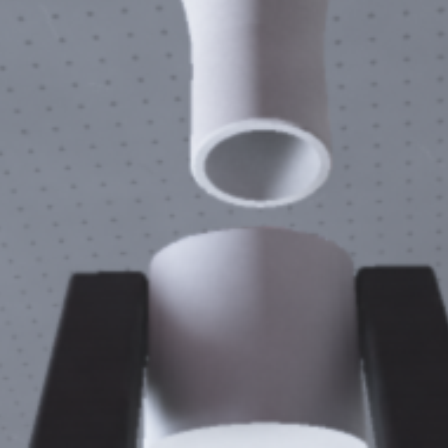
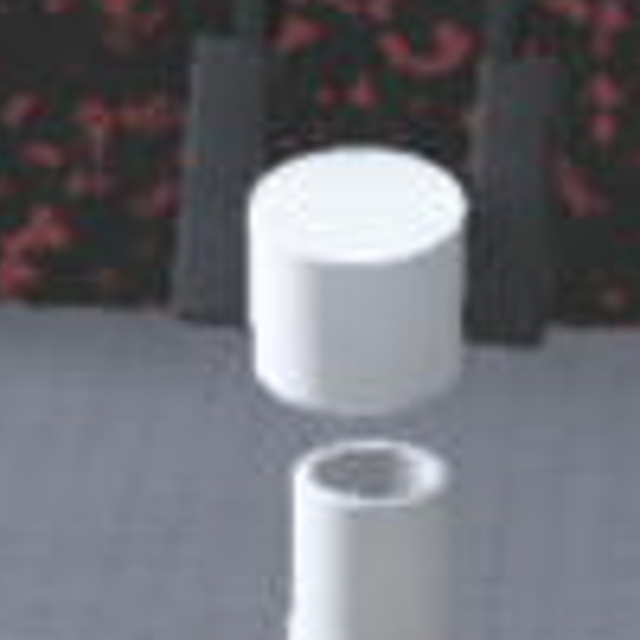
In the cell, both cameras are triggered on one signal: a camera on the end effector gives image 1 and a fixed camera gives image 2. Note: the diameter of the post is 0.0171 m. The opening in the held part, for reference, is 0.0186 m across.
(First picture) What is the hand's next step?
Tilt the held part's back end 11° nearer to the camera, pivoting on its leading end. Move the held part 1.6 mm to the right. Then slide it straight on.
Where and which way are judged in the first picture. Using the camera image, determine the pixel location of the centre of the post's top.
[262, 166]
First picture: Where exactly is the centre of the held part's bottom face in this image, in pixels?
[251, 267]
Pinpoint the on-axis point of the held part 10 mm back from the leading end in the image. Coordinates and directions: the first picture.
[253, 358]
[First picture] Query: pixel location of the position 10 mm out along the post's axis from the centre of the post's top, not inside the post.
[264, 238]
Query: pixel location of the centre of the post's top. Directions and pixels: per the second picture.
[372, 472]
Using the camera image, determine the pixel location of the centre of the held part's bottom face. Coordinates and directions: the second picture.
[360, 358]
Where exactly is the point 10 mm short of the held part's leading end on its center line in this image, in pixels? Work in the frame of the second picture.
[358, 281]
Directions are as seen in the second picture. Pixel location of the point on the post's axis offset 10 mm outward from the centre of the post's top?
[374, 388]
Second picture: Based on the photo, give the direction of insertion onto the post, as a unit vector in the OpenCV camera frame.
[-0.02, 0.92, 0.40]
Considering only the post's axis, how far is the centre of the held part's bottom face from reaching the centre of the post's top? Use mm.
13.5 mm
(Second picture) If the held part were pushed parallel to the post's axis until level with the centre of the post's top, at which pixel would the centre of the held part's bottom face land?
[358, 471]
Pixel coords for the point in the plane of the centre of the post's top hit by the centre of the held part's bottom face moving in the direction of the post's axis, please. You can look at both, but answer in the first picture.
[249, 167]
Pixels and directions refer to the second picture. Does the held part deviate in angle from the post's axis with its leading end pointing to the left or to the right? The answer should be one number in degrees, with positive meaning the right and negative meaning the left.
2
